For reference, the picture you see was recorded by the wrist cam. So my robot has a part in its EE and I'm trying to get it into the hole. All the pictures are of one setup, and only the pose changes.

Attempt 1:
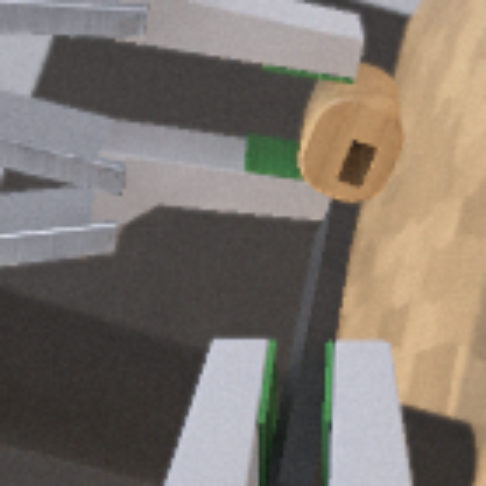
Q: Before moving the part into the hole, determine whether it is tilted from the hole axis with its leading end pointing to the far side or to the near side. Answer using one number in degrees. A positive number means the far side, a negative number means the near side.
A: -15

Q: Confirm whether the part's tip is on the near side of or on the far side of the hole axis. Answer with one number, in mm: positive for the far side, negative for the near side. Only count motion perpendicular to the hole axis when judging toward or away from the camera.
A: 5.3

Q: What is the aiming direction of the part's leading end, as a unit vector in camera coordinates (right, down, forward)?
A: [0.13, -0.54, 0.83]

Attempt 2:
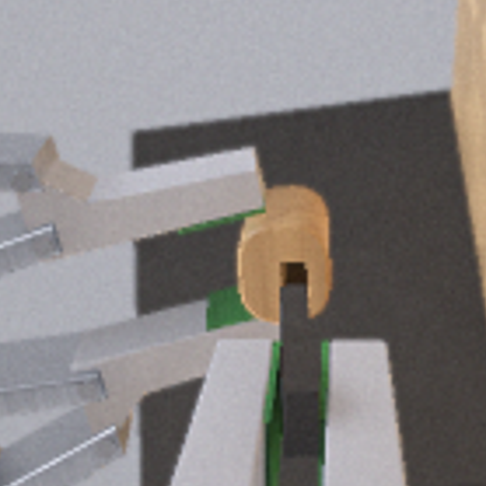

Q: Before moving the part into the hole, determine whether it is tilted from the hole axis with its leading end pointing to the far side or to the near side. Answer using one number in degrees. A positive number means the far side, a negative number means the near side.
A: 11

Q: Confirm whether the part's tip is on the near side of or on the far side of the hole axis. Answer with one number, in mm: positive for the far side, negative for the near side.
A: 0.0

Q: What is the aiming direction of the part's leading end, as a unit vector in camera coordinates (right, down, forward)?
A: [-0.06, -0.01, 1.00]

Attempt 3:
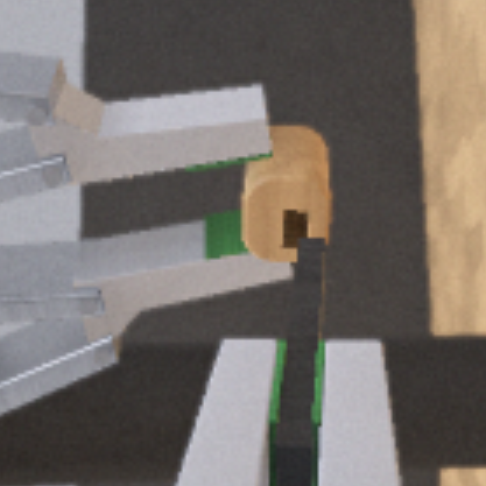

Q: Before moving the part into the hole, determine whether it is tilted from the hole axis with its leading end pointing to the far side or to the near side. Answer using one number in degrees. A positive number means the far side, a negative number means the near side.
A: 5

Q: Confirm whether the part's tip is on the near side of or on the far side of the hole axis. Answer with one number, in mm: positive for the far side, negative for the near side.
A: -7.5

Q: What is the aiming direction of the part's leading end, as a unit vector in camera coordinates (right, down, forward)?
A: [0.02, -0.30, 0.95]

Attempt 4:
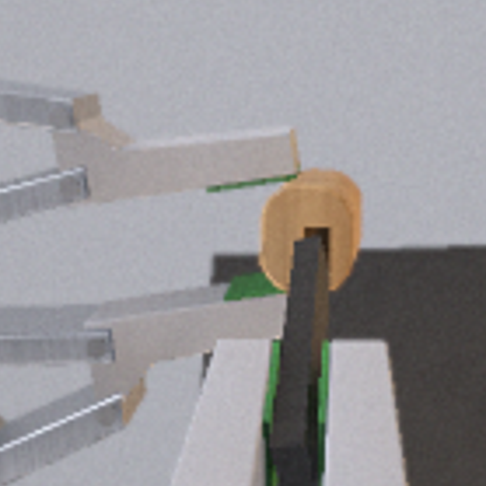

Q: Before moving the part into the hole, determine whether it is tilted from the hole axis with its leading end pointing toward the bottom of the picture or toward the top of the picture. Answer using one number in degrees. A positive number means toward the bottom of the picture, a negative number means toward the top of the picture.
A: -16

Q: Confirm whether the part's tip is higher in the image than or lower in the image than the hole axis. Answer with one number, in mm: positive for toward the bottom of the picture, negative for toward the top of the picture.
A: 0.0

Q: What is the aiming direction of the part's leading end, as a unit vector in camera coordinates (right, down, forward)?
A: [0.02, -0.30, 0.95]

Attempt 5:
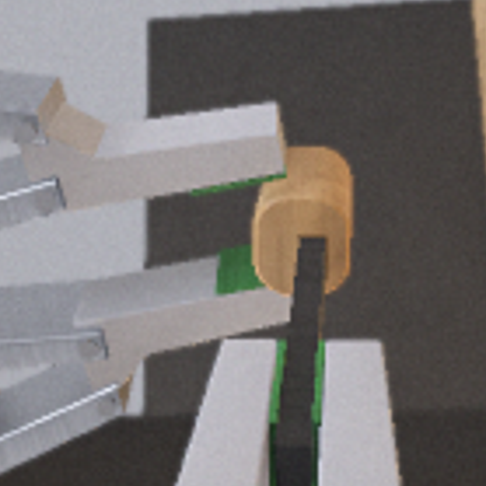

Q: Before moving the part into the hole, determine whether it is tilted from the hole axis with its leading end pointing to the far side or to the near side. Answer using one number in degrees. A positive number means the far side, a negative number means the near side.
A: 0

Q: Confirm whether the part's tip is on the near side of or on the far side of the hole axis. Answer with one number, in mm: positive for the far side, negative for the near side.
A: -0.1

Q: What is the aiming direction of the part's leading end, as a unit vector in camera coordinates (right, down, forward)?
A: [0.02, -0.30, 0.95]
